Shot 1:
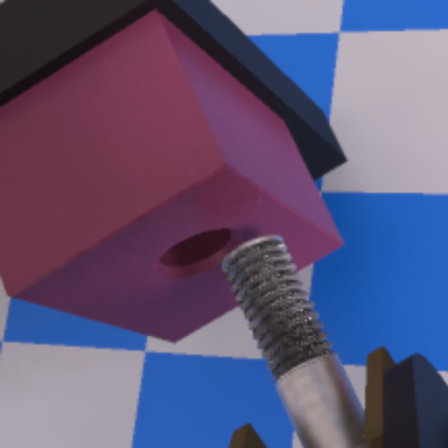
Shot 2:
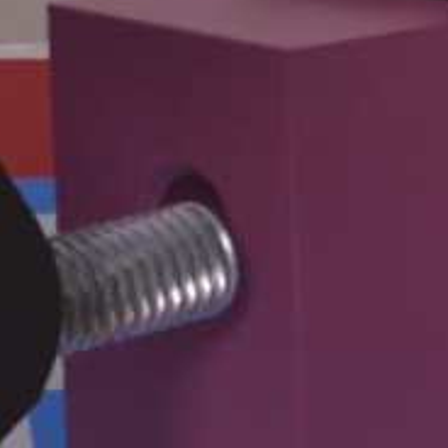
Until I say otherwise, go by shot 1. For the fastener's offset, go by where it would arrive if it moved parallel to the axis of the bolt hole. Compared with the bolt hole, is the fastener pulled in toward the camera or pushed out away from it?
Pulled in
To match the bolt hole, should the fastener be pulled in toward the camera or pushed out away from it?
Pushed out
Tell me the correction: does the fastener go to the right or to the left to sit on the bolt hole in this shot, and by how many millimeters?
To the left, 5.7 millimeters
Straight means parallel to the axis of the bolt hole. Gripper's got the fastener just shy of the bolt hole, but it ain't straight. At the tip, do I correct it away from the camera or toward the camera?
Away
